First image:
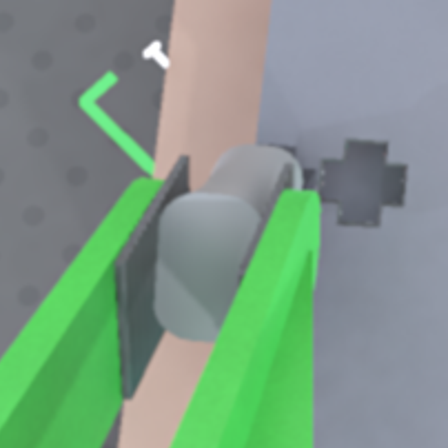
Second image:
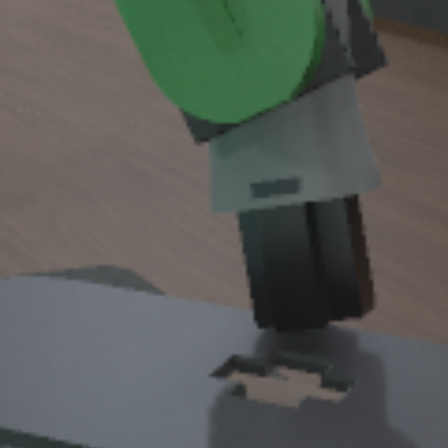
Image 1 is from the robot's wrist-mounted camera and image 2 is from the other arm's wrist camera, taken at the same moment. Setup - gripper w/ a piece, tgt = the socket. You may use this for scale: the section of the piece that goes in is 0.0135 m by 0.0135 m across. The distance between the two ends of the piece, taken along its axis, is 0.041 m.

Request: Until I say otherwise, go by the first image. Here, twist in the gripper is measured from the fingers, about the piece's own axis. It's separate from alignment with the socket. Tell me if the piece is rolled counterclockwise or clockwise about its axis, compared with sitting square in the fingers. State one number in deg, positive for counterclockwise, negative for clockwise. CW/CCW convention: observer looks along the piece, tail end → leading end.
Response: 0
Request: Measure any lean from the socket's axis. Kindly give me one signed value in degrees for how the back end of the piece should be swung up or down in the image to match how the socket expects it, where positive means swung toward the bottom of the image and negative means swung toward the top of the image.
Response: -15°
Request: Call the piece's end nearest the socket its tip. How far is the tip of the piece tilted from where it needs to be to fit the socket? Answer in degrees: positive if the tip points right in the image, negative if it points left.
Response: +7°
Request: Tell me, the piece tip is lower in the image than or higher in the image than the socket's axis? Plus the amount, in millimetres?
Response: higher, 0.2 mm
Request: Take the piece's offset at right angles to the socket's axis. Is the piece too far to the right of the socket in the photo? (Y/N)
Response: N
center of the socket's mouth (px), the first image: (362, 182)
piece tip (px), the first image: (276, 182)
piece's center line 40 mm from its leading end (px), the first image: (211, 265)
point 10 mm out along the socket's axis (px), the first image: (362, 184)
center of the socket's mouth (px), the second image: (284, 377)
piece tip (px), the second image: (316, 318)
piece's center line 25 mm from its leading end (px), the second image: (282, 114)
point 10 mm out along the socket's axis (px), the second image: (289, 291)
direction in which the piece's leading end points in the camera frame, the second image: [0.17, 0.99, 0.04]
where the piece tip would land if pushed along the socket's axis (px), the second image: (315, 334)
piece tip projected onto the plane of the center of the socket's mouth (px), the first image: (277, 182)
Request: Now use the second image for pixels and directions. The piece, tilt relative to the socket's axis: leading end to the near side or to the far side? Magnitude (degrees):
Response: near side, 10°
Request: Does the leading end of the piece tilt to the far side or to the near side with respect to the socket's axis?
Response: near side
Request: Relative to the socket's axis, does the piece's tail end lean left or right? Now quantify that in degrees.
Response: left, 13°
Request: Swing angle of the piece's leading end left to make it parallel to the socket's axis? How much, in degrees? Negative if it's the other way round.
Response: +13
